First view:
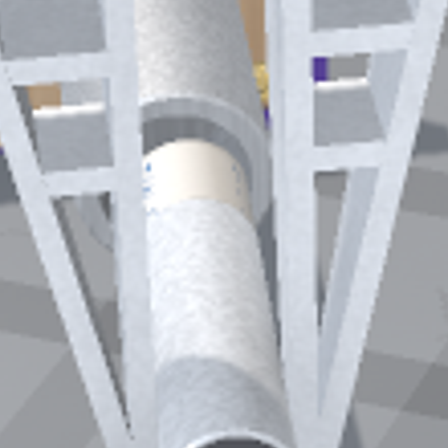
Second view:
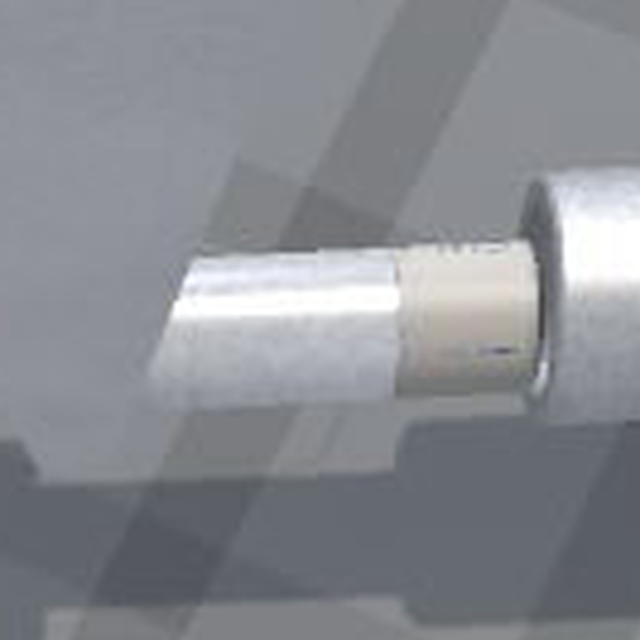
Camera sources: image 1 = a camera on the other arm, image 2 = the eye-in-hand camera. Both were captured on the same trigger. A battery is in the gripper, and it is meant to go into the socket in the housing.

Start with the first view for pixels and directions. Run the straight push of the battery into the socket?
Yes. It's lined up and straight, so guide it straight in.
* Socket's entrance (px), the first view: [175, 183]
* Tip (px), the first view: [186, 190]
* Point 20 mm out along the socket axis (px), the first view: [197, 307]
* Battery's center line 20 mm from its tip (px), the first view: [206, 317]
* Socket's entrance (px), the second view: [535, 301]
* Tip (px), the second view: [531, 317]
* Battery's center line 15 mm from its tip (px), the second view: [321, 327]
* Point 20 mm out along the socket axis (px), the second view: [254, 316]
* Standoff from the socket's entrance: 0.2 mm
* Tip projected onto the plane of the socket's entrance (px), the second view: [534, 317]
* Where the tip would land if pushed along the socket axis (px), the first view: [186, 189]
